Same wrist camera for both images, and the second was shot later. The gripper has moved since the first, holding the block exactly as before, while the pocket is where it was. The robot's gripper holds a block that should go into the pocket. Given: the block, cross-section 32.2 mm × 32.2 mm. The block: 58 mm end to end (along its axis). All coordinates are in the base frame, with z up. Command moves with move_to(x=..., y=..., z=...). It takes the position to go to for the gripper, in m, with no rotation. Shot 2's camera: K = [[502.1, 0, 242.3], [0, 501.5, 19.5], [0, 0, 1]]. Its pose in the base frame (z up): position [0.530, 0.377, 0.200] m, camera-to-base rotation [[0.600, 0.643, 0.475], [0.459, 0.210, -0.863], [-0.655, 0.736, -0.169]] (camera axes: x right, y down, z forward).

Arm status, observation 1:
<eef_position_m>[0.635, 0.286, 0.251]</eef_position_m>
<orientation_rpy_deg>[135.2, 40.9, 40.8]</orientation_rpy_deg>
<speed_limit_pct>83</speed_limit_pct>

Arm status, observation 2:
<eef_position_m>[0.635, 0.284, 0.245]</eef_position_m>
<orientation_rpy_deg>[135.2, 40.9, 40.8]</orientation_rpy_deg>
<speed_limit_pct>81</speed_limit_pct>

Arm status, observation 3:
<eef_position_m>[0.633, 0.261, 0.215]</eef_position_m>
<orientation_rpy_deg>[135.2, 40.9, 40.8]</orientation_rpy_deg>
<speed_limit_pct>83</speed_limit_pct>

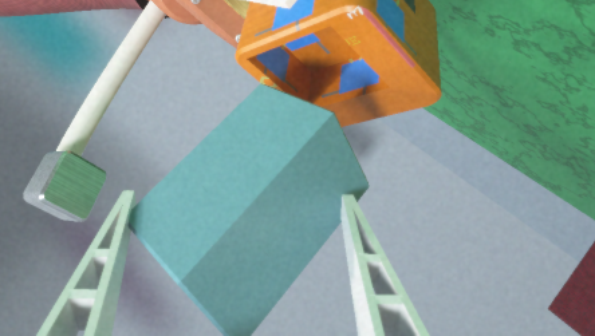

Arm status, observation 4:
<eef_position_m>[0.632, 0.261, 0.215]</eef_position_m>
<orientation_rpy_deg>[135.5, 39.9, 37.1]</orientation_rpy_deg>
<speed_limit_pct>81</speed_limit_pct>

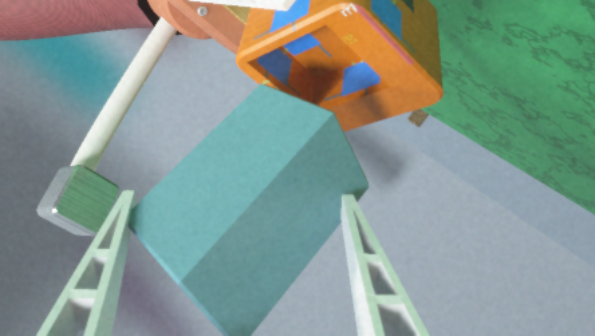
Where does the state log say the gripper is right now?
[0.632, 0.261, 0.215]

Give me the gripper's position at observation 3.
[0.633, 0.261, 0.215]
